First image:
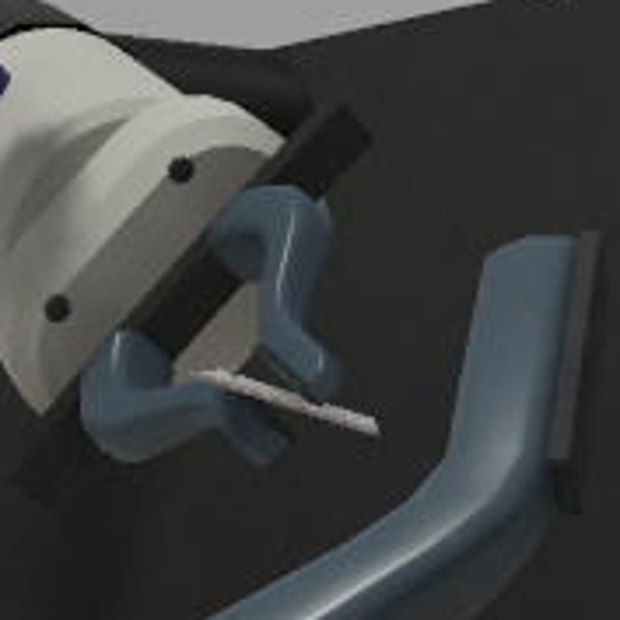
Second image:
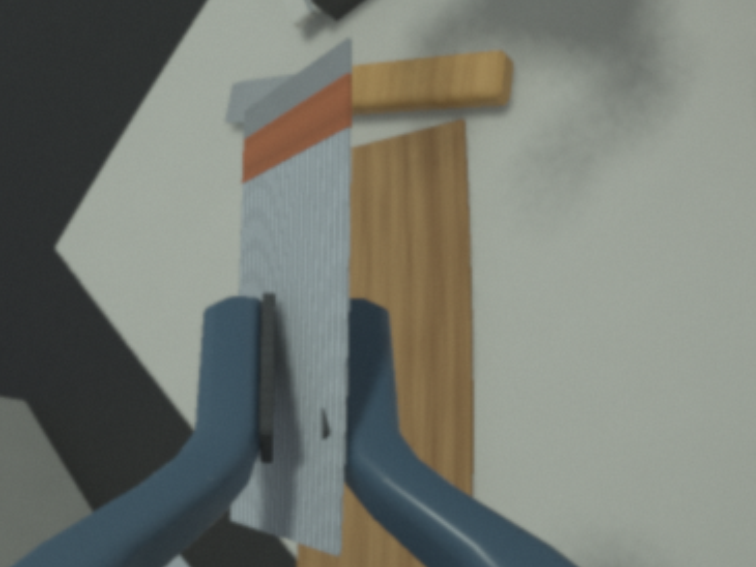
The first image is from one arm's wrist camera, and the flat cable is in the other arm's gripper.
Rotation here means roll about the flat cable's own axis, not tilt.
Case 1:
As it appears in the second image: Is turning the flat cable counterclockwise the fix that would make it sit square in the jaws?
Yes

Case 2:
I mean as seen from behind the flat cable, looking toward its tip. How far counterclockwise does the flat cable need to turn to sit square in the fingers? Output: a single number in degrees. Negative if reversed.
24

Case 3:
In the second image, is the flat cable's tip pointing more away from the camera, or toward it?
Away
